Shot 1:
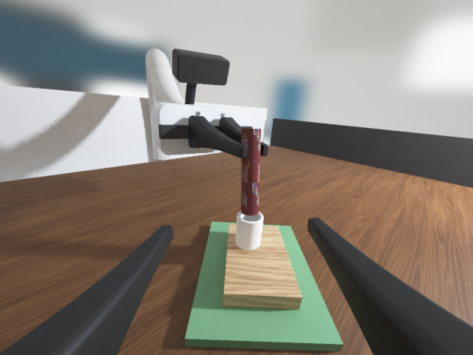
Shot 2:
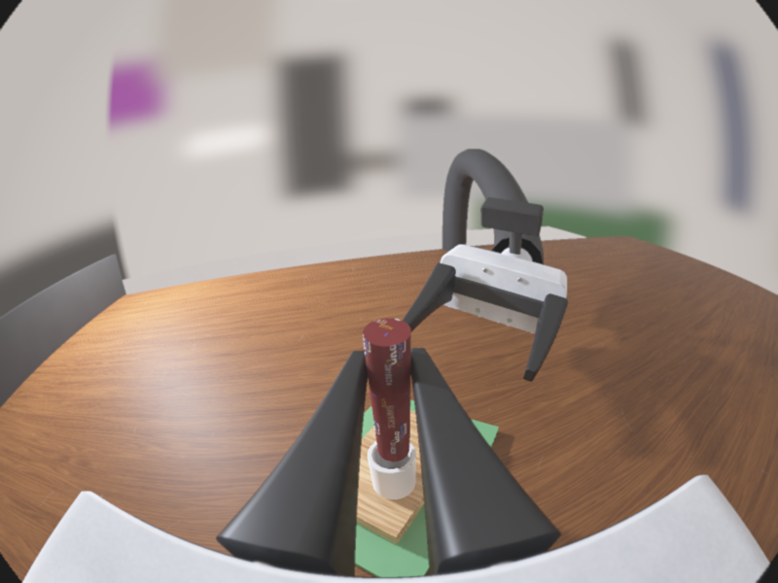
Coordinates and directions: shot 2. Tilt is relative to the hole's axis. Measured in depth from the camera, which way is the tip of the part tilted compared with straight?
Away from the camera
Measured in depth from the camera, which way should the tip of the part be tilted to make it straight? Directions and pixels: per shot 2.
Toward the camera
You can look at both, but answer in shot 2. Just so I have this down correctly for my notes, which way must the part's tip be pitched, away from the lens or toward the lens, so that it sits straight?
Toward
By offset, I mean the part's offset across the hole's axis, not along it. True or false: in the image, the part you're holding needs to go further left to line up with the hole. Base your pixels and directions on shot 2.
True
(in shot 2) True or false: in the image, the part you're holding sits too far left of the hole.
False
